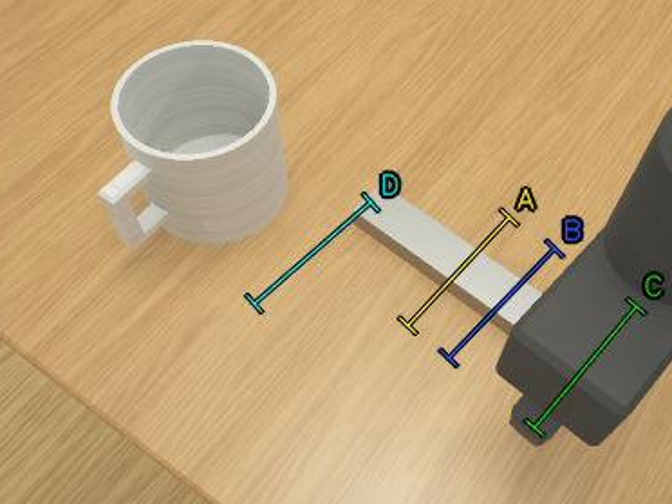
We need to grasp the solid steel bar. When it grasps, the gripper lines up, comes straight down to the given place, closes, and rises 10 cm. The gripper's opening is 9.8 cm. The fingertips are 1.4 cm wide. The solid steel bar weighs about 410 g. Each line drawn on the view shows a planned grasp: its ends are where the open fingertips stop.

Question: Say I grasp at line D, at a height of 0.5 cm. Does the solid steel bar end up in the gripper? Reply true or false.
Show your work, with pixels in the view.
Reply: Open fingertips: (254, 303) and (370, 202)
Way in: a finger hits the solid steel bar at (379, 200).
Answer: false
